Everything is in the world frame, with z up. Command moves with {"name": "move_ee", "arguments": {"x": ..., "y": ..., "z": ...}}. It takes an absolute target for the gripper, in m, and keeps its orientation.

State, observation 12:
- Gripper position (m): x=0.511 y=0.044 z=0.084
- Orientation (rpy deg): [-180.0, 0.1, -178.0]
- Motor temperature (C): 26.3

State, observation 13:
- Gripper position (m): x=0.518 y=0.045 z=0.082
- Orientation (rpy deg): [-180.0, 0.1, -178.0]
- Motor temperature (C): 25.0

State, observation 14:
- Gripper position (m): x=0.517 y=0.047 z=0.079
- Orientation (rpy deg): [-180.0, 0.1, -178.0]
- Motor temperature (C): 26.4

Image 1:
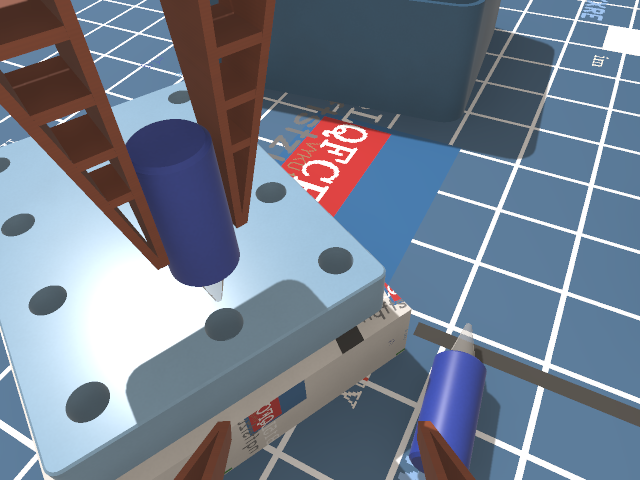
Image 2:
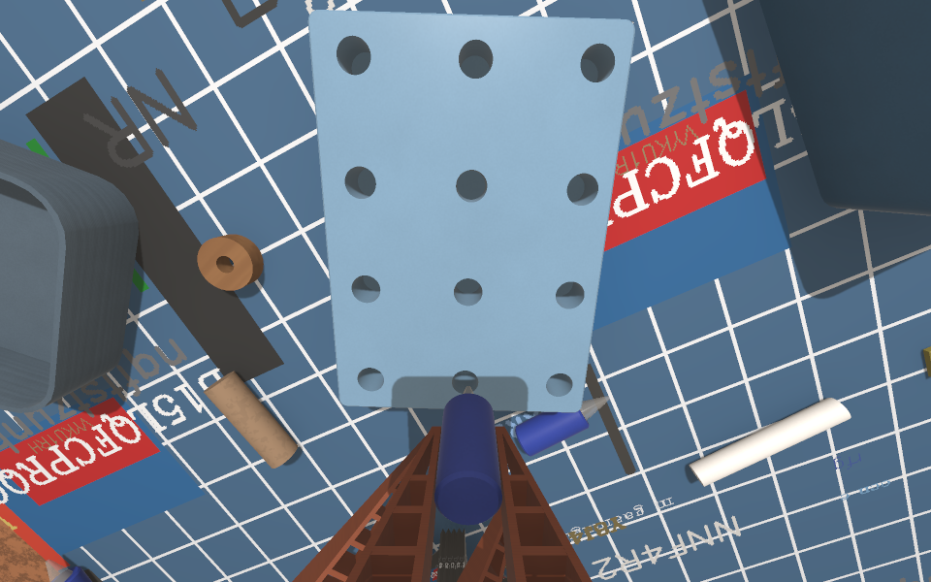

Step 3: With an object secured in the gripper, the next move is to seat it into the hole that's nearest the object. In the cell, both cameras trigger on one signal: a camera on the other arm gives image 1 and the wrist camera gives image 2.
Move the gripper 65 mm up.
{"name": "move_ee", "arguments": {"x": 0.517, "y": 0.047, "z": 0.144}}

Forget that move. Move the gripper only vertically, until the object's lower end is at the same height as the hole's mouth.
{"name": "move_ee", "arguments": {"x": 0.517, "y": 0.047, "z": 0.071}}
